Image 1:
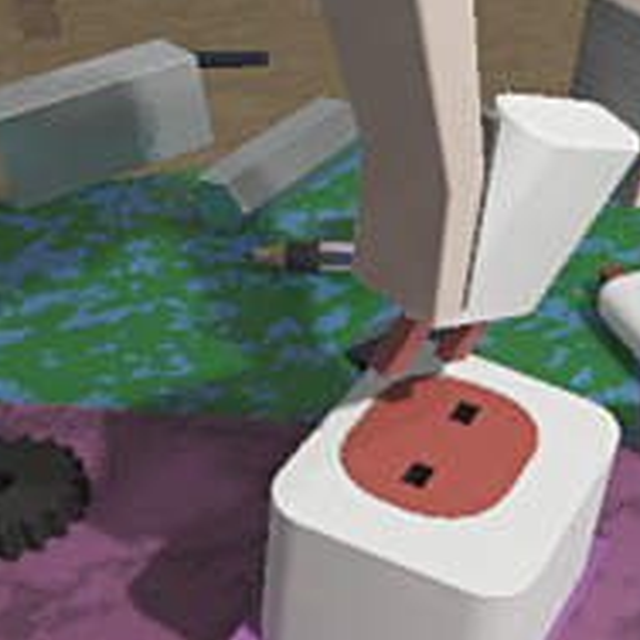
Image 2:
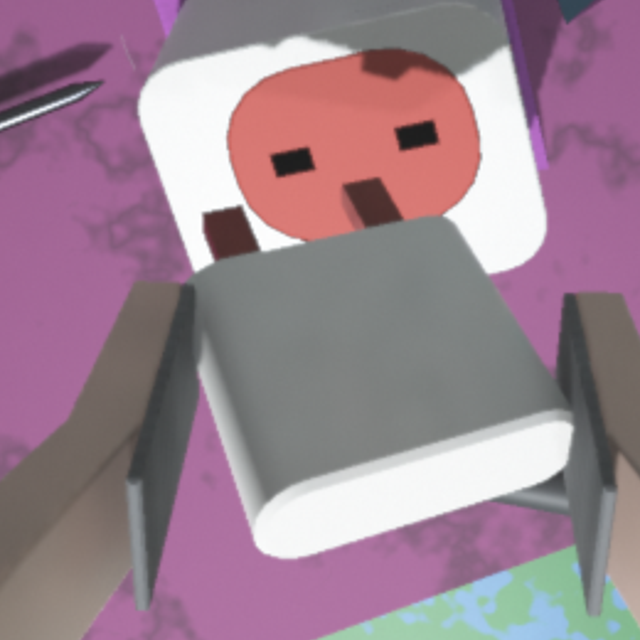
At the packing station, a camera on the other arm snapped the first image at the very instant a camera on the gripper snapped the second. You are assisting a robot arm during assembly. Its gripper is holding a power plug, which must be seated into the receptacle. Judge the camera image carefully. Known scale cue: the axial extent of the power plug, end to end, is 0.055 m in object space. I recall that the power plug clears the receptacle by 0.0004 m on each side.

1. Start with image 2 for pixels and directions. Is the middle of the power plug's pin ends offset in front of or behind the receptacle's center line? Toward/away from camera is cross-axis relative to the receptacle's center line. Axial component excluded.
in front
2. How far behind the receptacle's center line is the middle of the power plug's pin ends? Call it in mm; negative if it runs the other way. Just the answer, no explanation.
-1.6
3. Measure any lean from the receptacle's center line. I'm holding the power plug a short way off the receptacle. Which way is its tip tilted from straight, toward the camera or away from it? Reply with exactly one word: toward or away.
toward
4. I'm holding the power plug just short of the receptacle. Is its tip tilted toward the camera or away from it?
Toward the camera.
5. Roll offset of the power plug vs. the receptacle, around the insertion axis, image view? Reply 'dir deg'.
cw 15
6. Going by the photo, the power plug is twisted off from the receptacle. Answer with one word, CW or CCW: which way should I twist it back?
CCW
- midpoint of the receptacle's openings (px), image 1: (442, 443)
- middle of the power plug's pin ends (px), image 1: (416, 364)
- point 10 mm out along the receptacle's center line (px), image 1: (448, 404)
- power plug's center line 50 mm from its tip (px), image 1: (559, 143)
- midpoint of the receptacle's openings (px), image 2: (354, 149)
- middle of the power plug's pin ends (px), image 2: (291, 201)
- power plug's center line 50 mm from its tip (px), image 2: (412, 455)
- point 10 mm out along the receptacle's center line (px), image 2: (352, 176)
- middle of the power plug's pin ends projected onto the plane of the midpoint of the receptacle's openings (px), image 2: (303, 134)
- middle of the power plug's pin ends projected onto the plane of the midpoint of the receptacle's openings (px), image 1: (403, 456)
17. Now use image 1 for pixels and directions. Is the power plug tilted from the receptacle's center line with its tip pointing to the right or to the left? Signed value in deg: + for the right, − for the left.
-22
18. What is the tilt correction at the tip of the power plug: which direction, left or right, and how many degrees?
Right, 22°
